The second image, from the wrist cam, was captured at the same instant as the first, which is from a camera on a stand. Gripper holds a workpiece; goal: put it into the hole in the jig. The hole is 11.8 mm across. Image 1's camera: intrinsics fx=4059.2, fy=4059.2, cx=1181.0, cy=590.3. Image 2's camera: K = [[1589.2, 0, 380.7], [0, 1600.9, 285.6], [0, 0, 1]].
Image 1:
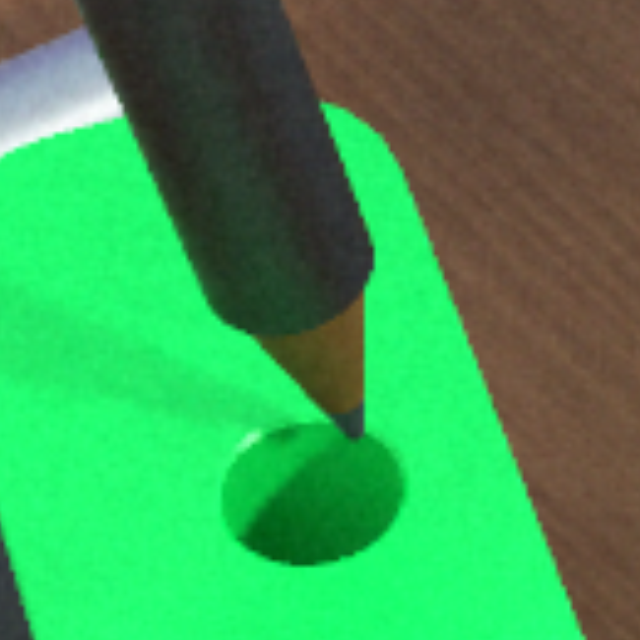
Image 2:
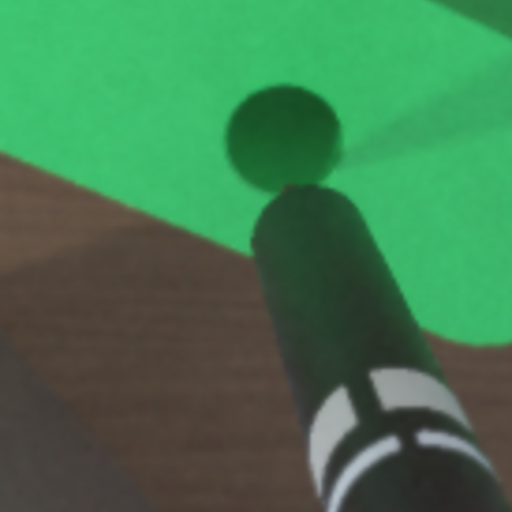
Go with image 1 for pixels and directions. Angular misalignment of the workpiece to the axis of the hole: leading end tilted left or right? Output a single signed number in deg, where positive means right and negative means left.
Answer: +7.7
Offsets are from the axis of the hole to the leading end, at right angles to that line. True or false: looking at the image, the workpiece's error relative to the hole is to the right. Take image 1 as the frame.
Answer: True
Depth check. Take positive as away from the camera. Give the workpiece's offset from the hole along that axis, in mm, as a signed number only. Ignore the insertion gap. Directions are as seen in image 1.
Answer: +3
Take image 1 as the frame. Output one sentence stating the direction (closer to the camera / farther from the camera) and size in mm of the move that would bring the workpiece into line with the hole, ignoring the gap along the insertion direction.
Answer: Move it 3 mm closer to the camera.
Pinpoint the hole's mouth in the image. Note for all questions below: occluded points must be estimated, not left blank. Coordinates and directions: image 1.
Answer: (311, 489)
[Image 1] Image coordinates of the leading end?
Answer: (356, 434)
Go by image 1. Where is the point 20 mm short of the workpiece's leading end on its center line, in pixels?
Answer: (275, 236)
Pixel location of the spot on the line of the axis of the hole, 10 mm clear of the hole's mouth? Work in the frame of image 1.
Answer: (292, 393)
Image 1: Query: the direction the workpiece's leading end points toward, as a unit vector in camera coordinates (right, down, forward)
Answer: [0.08, 0.58, 0.81]
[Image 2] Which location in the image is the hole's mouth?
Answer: (285, 142)
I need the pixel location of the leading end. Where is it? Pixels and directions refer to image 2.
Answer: (288, 187)
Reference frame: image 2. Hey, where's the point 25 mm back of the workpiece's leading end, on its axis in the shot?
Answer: (321, 272)
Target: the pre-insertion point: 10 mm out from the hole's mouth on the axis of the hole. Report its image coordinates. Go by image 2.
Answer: (287, 180)
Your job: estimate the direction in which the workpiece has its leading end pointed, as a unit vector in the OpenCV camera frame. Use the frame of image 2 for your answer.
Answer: [-0.17, -0.35, 0.92]
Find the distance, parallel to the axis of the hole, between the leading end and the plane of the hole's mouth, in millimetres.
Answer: 2 mm
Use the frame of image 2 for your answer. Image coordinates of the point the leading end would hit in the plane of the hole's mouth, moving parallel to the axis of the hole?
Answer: (288, 181)
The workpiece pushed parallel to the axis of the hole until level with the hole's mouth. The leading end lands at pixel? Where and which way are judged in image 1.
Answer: (358, 449)
